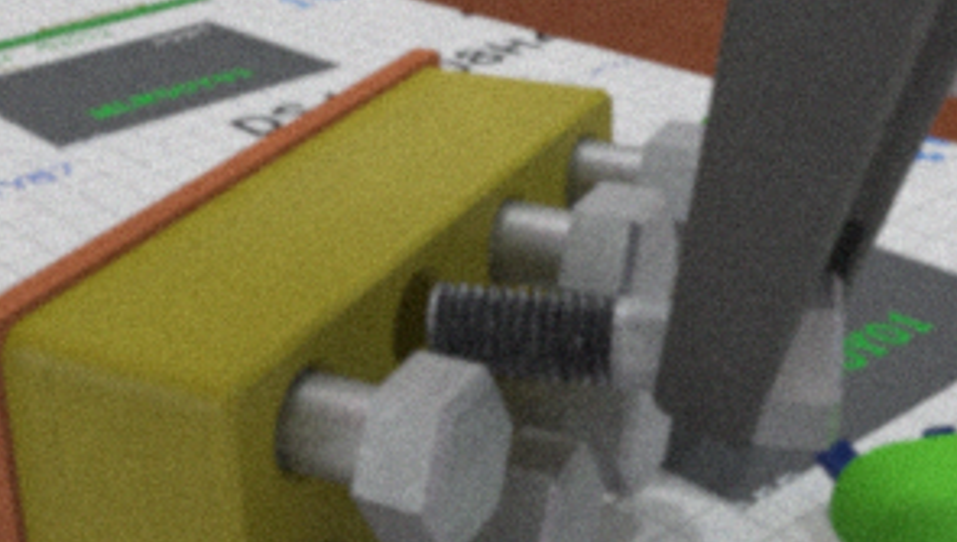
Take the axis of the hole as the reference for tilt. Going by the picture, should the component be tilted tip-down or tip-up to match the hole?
tip-up

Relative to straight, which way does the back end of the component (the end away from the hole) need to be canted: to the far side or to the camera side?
Camera side
